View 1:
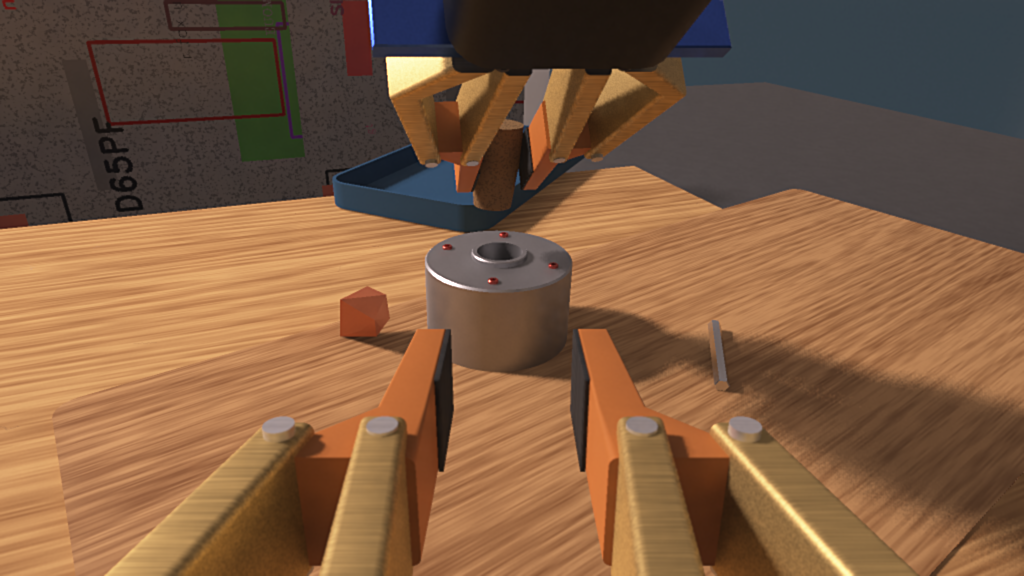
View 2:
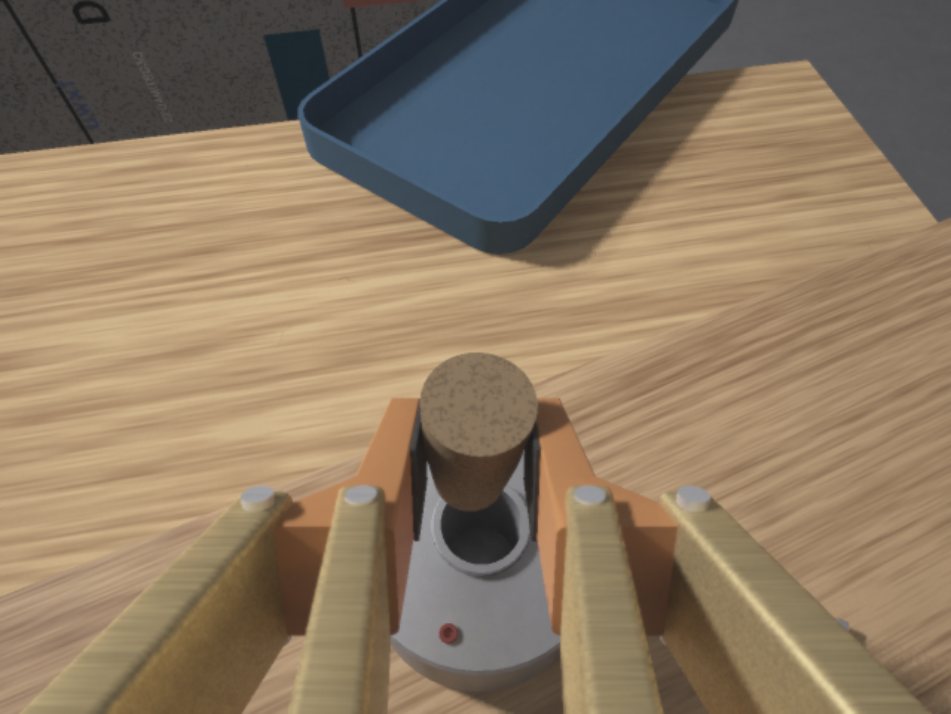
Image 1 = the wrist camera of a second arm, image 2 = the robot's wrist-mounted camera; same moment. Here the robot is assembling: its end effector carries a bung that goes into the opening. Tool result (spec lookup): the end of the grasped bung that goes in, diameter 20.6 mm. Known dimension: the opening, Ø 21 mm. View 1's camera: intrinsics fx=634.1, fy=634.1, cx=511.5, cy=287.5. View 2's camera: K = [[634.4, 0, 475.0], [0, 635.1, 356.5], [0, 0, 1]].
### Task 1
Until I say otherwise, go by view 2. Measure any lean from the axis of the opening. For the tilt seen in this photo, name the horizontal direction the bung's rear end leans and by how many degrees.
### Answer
Right, 3°
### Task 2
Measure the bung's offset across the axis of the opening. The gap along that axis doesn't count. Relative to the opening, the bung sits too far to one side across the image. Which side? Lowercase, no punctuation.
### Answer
left
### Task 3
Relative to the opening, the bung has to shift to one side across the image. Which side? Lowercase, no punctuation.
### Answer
right
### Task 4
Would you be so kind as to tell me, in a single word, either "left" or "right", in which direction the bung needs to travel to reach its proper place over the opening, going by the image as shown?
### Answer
right
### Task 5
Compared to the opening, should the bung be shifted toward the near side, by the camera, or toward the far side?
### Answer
Toward the near side, 4.2 mm.
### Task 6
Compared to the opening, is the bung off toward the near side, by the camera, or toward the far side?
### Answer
Toward the far side, 4.2 mm.
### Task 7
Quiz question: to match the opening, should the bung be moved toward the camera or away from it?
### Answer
Toward it
